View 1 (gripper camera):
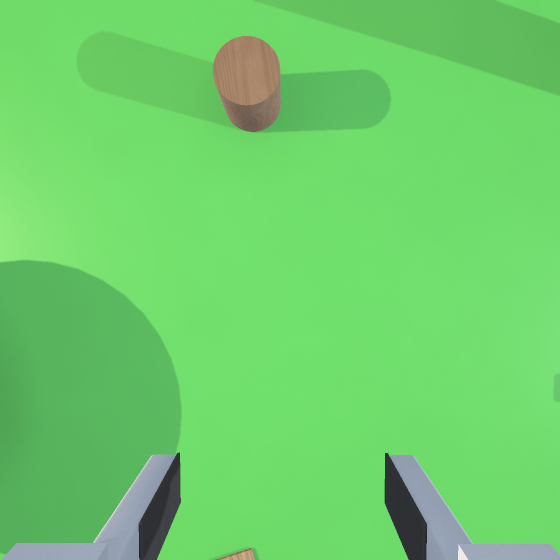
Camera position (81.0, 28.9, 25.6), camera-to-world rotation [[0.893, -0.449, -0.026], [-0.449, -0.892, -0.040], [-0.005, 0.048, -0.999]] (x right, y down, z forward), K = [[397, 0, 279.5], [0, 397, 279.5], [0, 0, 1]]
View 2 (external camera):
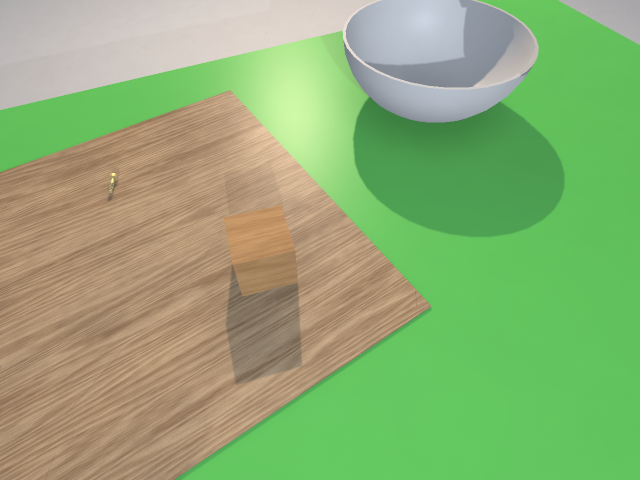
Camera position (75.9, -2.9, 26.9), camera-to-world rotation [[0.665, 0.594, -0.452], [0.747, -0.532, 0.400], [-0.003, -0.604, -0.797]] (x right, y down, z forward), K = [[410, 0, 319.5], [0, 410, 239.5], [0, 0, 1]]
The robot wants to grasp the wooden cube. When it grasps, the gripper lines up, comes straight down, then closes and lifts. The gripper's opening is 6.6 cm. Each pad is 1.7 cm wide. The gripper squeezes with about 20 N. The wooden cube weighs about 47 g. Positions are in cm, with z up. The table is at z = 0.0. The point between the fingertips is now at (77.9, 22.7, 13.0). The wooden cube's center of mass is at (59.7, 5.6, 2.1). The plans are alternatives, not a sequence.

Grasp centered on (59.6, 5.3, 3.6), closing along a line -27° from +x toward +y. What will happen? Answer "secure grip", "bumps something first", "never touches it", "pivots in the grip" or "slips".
secure grip

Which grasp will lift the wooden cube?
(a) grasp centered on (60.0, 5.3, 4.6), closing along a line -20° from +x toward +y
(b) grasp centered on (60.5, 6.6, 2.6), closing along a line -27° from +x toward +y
(b)

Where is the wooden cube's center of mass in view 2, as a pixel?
(261, 251)

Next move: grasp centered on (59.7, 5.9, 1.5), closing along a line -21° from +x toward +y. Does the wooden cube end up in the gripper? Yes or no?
Yes

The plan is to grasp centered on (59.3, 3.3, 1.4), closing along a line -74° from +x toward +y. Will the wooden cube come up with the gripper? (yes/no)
no

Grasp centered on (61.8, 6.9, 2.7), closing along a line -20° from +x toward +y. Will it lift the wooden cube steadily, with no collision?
No.

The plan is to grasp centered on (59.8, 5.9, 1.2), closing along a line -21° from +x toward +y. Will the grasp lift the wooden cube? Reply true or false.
true

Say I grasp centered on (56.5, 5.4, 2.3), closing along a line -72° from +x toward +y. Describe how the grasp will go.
It slips out as the fingers close.

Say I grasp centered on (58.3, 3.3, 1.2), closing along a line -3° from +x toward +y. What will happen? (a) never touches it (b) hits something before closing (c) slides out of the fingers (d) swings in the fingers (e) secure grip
c

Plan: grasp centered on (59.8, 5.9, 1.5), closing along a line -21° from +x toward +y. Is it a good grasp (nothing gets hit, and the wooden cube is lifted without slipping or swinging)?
Yes

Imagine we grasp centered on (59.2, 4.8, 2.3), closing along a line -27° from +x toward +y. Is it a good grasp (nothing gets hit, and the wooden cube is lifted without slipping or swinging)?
Yes.
